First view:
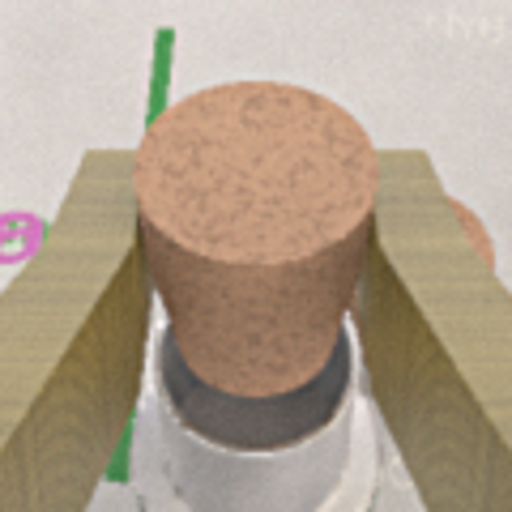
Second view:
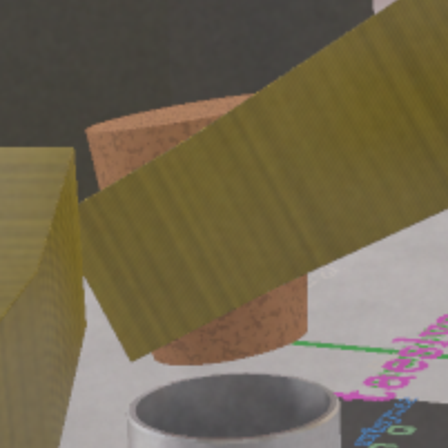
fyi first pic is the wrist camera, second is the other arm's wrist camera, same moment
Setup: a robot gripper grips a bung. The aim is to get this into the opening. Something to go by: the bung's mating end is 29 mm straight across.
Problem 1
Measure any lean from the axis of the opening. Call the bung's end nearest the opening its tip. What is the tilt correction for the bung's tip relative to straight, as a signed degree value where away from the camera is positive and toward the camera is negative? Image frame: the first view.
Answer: +8.5°
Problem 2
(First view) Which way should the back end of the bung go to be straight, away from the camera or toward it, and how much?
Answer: Toward the camera, 8.5 degrees.
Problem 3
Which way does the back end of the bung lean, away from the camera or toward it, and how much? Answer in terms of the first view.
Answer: Away from the camera, 8.5 degrees.
